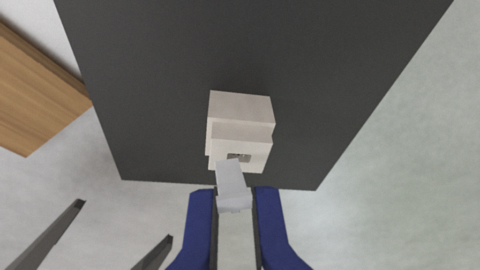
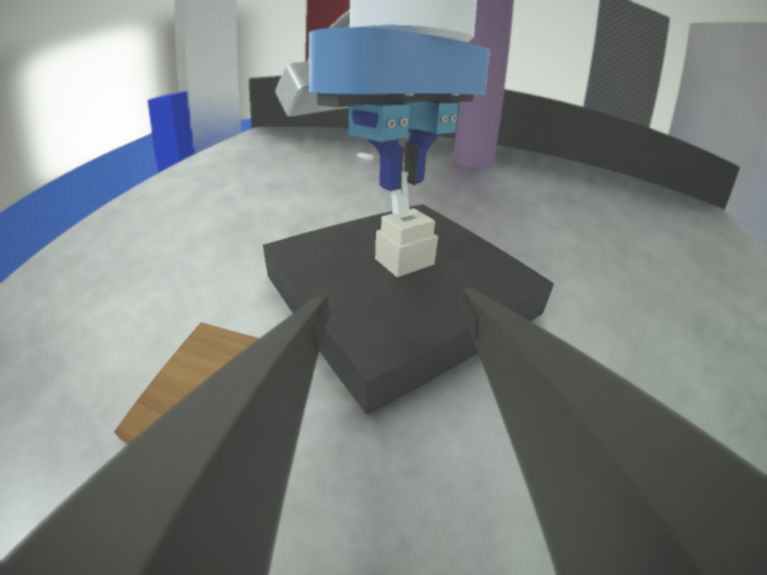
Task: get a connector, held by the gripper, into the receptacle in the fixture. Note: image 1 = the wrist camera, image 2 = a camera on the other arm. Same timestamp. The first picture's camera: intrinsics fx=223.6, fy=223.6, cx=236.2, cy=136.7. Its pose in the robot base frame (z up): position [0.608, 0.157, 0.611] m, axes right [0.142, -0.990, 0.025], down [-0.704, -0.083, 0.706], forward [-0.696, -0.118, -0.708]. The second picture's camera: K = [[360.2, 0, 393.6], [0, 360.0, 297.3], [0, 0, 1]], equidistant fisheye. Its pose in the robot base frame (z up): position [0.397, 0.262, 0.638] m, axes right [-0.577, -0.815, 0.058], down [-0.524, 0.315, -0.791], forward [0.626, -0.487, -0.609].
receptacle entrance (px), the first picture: (238, 158)
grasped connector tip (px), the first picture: (226, 164)
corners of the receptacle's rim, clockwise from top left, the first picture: (227, 152), (251, 154), (249, 162), (226, 161)
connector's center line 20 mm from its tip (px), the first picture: (234, 199)
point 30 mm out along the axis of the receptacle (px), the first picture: (241, 233)
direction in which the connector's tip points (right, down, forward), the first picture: [-0.15, -0.43, 0.89]
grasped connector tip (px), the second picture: (401, 212)
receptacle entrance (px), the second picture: (408, 218)
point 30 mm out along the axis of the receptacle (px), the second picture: (412, 167)
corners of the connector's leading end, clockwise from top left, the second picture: (392, 213), (403, 211), (409, 211), (398, 213)
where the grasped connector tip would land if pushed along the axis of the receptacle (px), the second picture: (400, 219)
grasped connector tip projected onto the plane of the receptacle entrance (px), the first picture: (226, 155)

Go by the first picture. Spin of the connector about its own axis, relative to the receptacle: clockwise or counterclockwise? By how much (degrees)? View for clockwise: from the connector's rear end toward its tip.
counterclockwise, 10.3 degrees

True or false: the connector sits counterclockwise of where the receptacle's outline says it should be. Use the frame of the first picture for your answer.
True.

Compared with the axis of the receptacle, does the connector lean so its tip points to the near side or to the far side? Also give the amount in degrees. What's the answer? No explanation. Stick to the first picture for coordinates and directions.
far side, 19.1 degrees

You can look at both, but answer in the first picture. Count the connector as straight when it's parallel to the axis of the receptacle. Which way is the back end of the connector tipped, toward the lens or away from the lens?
Toward the lens

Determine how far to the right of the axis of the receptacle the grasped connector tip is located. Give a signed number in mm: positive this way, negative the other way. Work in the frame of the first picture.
-4.8

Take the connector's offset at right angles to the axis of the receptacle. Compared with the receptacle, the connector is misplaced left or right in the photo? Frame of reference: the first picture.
Left

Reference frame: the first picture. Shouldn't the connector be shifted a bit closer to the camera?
No

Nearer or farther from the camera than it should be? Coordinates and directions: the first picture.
nearer

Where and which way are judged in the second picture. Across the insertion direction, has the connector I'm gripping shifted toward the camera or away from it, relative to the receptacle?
It has shifted toward the camera.

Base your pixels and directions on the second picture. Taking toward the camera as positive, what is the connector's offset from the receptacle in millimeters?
2.5 mm
